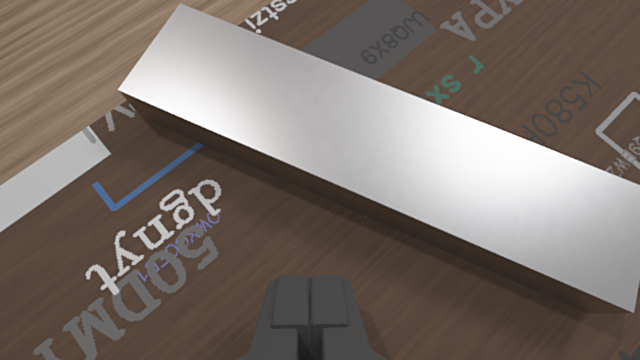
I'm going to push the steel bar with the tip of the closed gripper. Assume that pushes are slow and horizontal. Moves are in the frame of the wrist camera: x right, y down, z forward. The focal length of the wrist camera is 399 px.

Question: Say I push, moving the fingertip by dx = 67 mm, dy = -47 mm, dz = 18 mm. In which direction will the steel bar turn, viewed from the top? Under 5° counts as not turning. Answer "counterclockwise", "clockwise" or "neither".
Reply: counterclockwise

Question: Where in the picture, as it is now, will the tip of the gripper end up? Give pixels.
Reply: (531, 134)

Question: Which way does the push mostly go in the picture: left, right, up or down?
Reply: right

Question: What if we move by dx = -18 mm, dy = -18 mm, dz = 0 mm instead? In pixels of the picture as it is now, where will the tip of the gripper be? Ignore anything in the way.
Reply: (241, 236)

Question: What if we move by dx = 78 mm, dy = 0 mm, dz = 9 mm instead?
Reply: (584, 296)

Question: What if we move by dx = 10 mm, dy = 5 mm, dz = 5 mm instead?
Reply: (348, 318)

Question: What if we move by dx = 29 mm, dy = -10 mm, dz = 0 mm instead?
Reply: (422, 268)

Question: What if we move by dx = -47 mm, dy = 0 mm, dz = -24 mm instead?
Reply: (73, 344)
